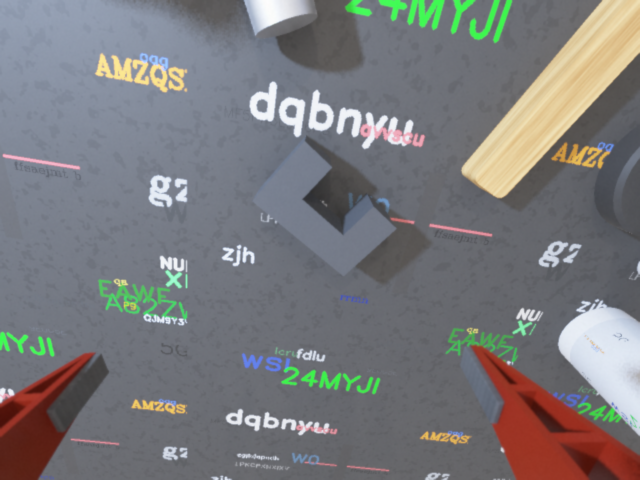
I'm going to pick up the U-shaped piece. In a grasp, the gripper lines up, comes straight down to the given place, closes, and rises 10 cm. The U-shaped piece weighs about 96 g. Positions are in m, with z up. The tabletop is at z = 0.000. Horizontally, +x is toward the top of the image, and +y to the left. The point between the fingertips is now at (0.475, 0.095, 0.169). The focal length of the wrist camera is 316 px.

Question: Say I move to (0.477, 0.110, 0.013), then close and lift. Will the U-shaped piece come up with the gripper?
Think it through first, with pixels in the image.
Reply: Open fingertips: (219, 190) and (350, 188)
Their height above the table: 0.013 m
Way in: clear.
The fingers overlap it by 0.019 m from their tips.
Width at the pads: 0.038 m
Once gripped, the pads press on it about 20° from head-on.
Weight: about 96 g
Center of mass: (321, 211), 0.029 m horizontally from the middle of where it's gripped
The pads can hold that.
Answer: Yes.
